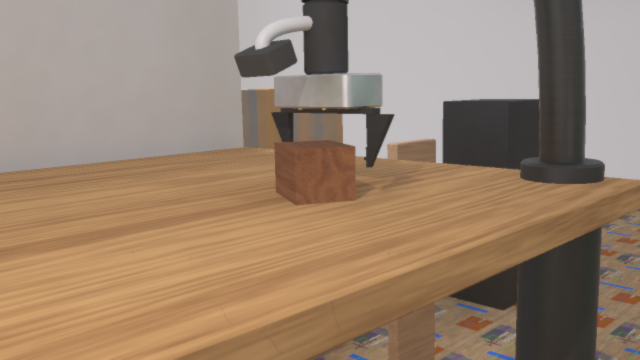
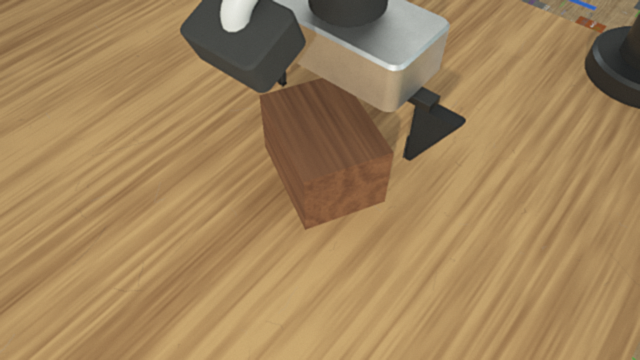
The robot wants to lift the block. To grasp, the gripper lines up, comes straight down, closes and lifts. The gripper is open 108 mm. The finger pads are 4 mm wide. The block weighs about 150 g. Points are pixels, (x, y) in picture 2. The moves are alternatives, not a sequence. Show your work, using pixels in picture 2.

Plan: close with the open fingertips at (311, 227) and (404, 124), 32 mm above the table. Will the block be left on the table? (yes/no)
Way in: clear.
The fingers overlap it by 21 mm from their tips.
They meet a corner or a slope.
That's too steep for friction to hold.
Answer: yes

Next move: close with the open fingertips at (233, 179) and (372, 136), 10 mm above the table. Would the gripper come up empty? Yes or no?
Way in: clear.
The fingers overlap it by 43 mm from their tips.
Width at the pads: 60 mm
Once gripped, the pads press on it head-on.
Weight: about 150 g
Center of mass: (323, 149), 11 mm horizontally from the middle of where it's gripped
The pads can hold that.
Answer: No

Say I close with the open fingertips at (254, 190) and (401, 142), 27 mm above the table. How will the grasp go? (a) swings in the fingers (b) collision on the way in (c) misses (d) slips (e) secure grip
Way in: clear.
The fingers overlap it by 26 mm from their tips.
Width at the pads: 59 mm
Once gripped, the pads press on it head-on.
Weight: about 150 g
Center of mass: (323, 149), 16 mm horizontally from the middle of where it's gripped
The pads can hold that.
Answer: e

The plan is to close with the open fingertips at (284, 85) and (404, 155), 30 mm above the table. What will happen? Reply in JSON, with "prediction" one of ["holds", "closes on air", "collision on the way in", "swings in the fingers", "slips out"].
Way in: clear.
The fingers overlap it by 22 mm from their tips.
They meet a corner or a slope.
That's too steep for friction to hold.
Answer: {"prediction": "slips out"}

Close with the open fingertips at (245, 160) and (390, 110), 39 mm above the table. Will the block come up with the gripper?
Way in: clear.
The fingers overlap it by 14 mm from their tips.
Width at the pads: 59 mm
Once gripped, the pads press on it head-on.
Weight: about 150 g
Center of mass: (323, 149), 4 mm horizontally from the middle of where it's gripped
The pads can hold that.
Answer: Yes.
